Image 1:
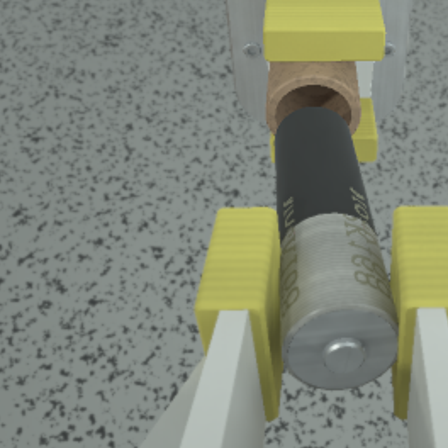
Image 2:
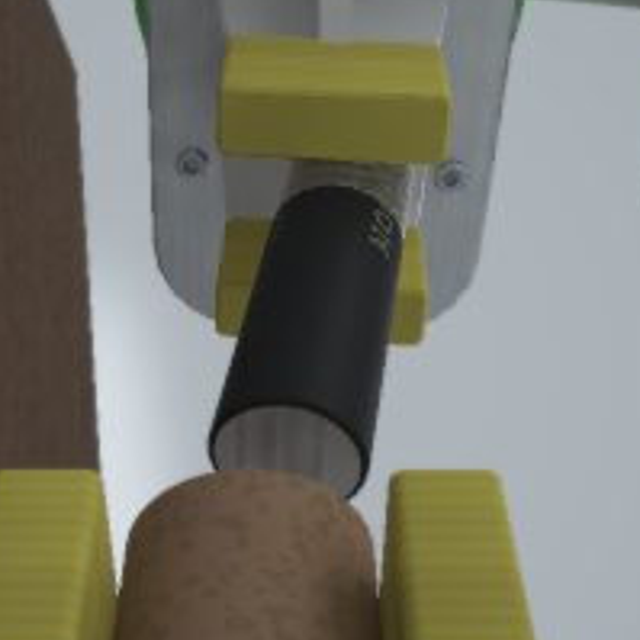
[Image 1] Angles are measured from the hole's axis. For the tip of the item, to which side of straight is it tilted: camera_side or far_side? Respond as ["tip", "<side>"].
["tip", "far_side"]
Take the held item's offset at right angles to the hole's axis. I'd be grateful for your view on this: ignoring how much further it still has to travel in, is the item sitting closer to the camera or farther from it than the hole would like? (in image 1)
closer
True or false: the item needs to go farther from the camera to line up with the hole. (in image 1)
True
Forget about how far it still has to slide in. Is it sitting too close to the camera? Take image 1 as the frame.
Yes
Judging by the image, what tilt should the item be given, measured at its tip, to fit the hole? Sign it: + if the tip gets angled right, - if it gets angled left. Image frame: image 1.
4°
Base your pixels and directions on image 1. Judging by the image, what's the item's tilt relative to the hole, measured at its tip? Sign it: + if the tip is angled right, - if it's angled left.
-4°
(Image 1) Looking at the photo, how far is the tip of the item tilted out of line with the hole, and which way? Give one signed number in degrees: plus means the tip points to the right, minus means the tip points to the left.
-4°
